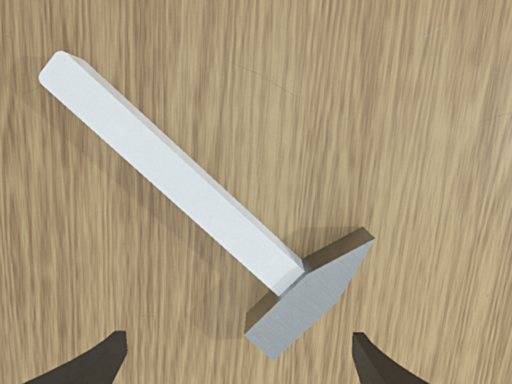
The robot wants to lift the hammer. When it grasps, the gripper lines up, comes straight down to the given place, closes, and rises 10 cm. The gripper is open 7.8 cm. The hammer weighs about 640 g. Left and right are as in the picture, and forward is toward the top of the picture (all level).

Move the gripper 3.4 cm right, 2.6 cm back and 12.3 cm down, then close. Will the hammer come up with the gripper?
No
